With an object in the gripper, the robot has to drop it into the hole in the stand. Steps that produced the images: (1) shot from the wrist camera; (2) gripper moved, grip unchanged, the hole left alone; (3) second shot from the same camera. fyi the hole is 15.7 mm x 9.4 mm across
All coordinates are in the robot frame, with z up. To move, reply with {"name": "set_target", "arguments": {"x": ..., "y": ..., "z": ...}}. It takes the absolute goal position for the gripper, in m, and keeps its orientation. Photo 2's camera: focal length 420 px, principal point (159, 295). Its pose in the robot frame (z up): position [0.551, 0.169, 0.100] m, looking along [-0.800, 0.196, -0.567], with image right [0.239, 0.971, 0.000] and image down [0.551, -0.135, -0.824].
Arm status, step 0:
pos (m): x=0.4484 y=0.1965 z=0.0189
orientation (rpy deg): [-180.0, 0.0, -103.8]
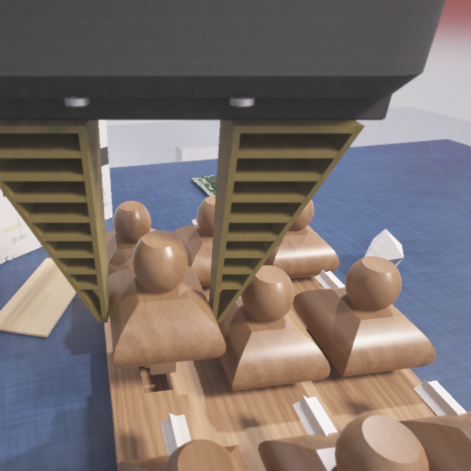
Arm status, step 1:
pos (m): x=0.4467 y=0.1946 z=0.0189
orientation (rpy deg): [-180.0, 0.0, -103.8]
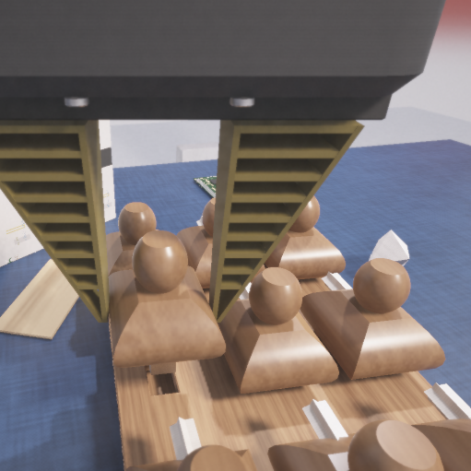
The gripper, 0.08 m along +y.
{"name": "set_target", "arguments": {"x": 0.4467, "y": 0.2746, "z": 0.0189}}
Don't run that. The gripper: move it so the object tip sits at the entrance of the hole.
{"name": "set_target", "arguments": {"x": 0.4490, "y": 0.1944, "z": 0.0131}}
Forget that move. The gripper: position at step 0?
x=0.4484 y=0.1965 z=0.0189
